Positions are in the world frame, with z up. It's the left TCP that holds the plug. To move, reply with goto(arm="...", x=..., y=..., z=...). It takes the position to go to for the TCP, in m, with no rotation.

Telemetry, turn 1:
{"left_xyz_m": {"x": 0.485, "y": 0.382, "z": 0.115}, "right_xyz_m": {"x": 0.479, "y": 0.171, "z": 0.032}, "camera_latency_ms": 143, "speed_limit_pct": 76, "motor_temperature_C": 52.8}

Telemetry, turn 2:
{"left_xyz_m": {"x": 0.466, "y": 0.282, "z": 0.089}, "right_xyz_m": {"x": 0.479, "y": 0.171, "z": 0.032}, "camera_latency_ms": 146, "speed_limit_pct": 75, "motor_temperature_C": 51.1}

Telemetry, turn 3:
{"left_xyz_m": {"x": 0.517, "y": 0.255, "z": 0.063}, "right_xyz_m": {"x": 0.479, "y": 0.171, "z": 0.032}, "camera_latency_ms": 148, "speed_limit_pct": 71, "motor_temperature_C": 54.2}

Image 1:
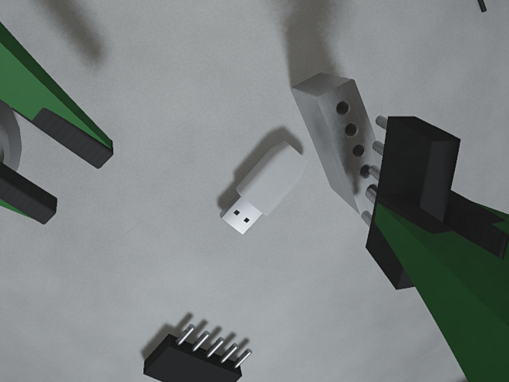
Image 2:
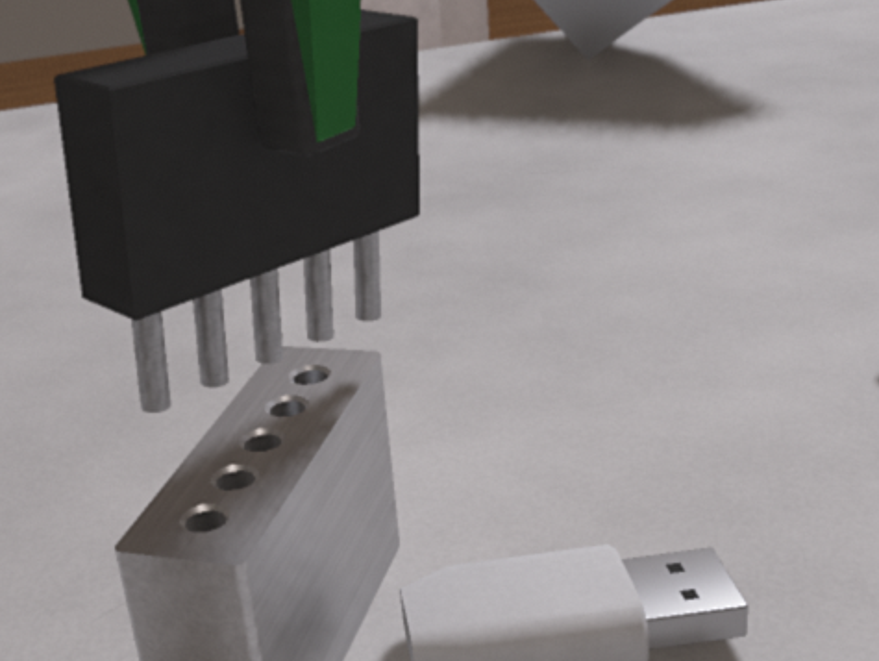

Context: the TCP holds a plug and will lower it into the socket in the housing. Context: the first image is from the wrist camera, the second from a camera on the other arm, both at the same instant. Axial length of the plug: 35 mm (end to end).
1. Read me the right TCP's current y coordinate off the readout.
0.171 m
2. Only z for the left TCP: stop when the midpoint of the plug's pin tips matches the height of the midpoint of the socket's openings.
goto(arm="left", x=0.517, y=0.255, z=0.055)
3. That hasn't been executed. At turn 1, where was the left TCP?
{"x": 0.485, "y": 0.382, "z": 0.115}
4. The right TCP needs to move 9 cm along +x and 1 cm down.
goto(arm="right", x=0.569, y=0.171, z=0.022)
